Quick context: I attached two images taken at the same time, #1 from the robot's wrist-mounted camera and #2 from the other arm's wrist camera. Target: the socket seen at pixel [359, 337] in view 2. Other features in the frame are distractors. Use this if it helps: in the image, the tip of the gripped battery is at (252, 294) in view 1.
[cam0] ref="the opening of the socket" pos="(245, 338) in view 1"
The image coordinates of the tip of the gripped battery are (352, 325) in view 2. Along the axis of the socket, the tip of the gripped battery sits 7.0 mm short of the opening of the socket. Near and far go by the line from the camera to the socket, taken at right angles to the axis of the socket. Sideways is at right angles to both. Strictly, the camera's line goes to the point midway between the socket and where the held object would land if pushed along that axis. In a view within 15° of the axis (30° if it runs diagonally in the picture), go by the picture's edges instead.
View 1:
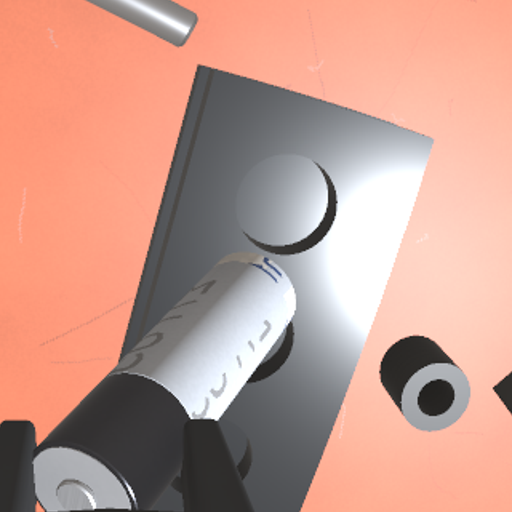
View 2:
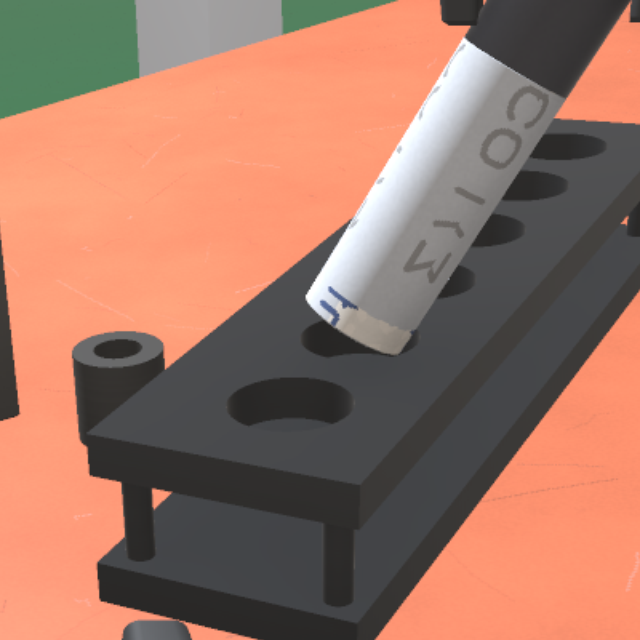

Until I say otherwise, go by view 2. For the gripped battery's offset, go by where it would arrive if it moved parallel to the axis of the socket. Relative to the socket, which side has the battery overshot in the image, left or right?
Left
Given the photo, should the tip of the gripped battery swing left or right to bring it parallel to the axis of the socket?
Right
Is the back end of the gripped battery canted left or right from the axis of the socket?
Right
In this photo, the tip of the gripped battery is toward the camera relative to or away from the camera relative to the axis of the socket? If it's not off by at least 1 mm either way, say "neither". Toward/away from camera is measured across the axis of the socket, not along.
Toward
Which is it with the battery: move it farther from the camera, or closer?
Move it farther from the camera, 11.8 mm.
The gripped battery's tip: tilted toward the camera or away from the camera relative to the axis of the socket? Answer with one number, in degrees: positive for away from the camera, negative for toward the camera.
-8
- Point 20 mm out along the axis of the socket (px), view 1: (261, 376)
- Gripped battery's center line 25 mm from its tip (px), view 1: (199, 356)
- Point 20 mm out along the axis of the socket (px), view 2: (361, 225)
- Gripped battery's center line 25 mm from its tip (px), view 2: (436, 191)
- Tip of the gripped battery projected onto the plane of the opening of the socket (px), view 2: (351, 364)
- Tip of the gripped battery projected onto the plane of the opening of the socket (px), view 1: (246, 283)
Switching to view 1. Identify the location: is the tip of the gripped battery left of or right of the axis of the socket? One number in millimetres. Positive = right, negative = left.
5.0
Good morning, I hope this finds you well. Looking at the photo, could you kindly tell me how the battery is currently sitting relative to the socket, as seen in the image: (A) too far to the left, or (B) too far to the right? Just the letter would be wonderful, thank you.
B
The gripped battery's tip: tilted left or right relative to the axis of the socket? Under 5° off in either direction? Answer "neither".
Right
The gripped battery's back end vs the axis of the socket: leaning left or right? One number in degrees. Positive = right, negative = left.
-32
